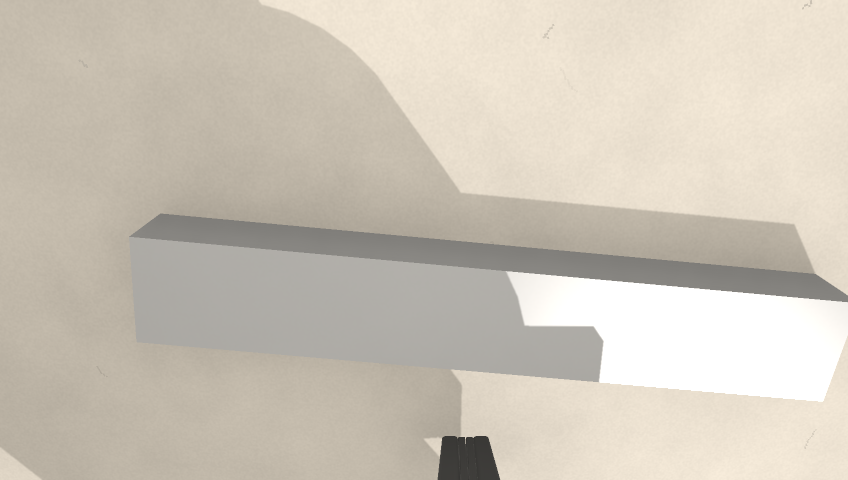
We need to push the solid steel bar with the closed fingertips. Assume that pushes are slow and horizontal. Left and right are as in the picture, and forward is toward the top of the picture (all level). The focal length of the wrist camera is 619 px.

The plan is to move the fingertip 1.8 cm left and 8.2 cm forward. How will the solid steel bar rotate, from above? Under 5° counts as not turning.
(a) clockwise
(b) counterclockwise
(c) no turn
a
